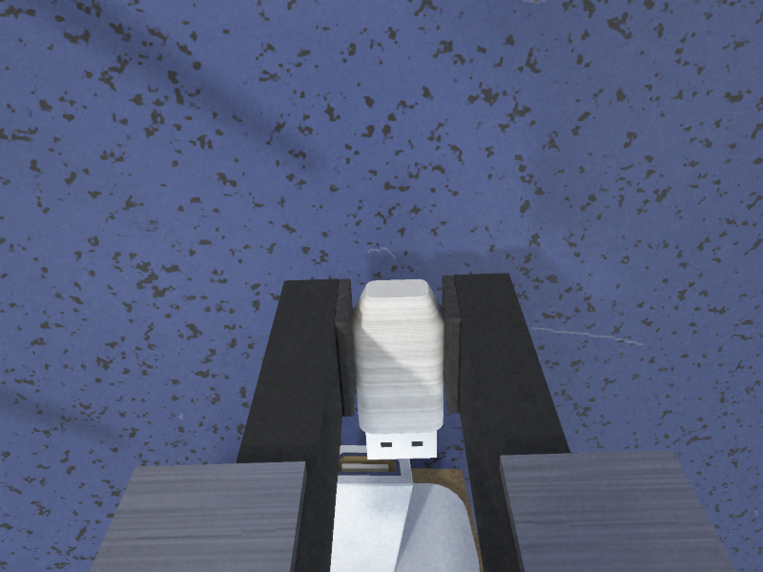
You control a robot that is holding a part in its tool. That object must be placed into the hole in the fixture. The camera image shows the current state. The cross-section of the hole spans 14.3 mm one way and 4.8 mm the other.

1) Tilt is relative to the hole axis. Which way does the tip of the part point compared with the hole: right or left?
Right

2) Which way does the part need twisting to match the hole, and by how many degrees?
Counterclockwise, 5.4°

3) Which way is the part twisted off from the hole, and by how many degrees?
Clockwise, 5.4°

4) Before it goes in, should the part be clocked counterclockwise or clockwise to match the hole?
counterclockwise

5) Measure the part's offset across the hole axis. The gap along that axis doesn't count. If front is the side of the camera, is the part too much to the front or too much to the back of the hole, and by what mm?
Too much to the front, 13 mm.

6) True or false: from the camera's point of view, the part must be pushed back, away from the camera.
True

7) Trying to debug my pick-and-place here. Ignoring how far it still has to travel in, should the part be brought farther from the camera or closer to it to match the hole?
Farther

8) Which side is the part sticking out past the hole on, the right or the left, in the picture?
right

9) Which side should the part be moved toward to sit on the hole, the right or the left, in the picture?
left
